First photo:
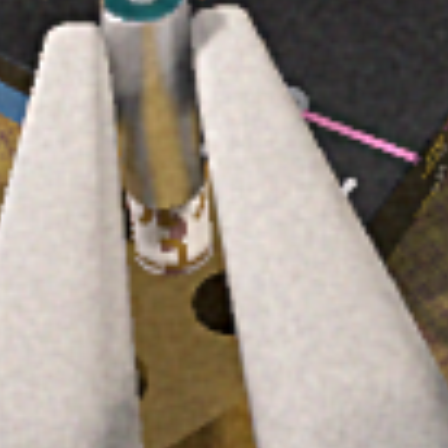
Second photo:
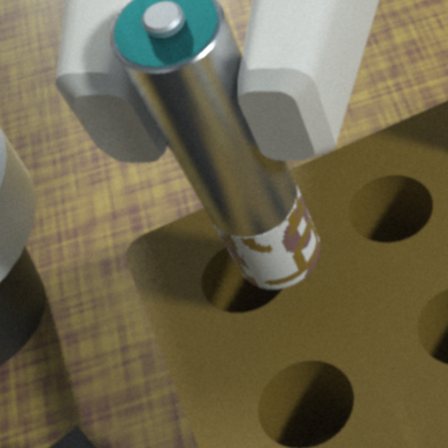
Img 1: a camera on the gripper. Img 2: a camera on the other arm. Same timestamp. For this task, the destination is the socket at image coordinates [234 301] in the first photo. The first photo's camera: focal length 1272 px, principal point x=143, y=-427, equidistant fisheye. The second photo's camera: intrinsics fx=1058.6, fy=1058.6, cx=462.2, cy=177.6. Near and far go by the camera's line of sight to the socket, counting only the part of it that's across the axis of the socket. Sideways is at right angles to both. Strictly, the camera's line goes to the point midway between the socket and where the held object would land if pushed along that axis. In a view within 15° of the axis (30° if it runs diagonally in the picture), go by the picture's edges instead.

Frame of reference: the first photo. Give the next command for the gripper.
Tilt the held battery's top 7.1 degrees closer to the camera, pivoting on its tip. Shift the held battery 7.6 mm right and 3.0 mm closer to the camera. Then guide it straight in.
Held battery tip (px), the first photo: x=174, y=250
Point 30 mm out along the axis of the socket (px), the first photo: x=224, y=169
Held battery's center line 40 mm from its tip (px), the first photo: x=146, y=23
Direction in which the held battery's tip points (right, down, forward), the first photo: [0.10, 0.96, 0.26]
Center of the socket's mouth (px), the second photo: x=245, y=275
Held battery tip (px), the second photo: x=279, y=252
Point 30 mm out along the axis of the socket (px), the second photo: x=180, y=127
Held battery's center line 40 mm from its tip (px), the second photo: x=179, y=52
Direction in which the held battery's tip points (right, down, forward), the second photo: [0.09, 0.53, 0.85]
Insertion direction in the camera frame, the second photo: [0.08, 0.63, 0.77]
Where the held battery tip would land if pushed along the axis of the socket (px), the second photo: x=295, y=295
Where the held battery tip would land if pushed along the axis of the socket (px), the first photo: x=179, y=290
